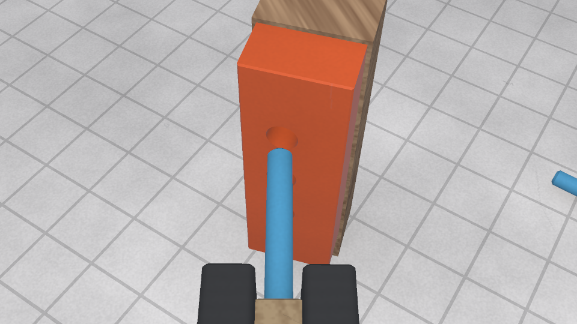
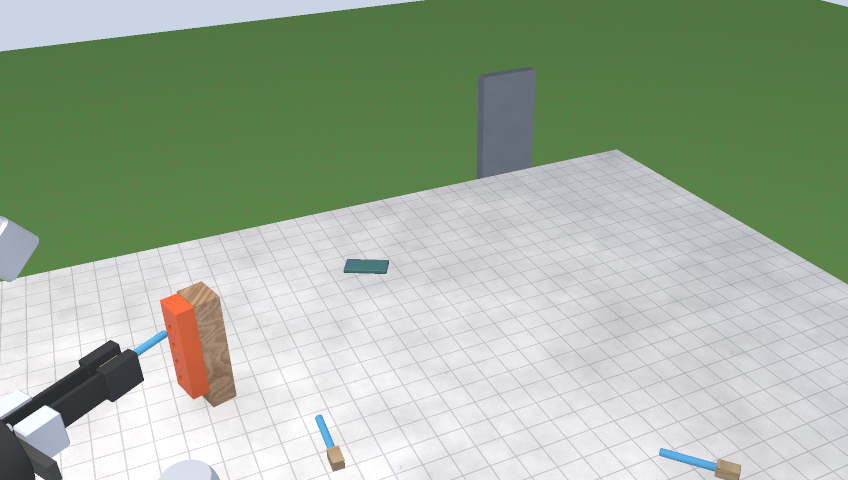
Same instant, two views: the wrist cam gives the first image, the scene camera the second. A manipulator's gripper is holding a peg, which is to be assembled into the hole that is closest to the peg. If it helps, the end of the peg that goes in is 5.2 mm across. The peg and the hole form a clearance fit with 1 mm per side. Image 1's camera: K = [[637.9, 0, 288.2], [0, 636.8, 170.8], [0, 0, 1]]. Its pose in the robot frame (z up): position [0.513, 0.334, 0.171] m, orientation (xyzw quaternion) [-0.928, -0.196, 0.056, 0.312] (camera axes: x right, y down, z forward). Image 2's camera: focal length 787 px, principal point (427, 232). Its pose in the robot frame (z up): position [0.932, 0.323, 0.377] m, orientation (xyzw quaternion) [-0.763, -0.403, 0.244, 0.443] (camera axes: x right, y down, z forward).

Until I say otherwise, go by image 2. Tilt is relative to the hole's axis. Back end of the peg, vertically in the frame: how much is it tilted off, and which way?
10.0°, down

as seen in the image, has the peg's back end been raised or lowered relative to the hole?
it's been lowered.

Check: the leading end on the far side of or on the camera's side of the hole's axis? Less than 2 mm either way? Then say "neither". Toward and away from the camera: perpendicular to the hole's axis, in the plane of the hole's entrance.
neither

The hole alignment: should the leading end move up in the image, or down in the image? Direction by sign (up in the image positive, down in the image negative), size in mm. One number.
0.6

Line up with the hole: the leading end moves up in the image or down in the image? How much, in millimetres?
up, 0.6 mm

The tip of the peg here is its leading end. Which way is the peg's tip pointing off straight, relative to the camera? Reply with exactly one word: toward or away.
away

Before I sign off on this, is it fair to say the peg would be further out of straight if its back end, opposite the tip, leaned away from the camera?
No
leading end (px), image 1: (279, 153)
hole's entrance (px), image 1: (282, 137)
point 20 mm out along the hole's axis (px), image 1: (253, 212)
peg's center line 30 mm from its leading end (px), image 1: (278, 282)
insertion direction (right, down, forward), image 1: [0.27, -0.77, 0.58]
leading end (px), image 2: (165, 332)
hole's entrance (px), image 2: (170, 329)
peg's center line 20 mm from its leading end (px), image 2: (141, 349)
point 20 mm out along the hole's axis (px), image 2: (142, 342)
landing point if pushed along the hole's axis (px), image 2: (171, 330)
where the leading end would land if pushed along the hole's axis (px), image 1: (285, 139)
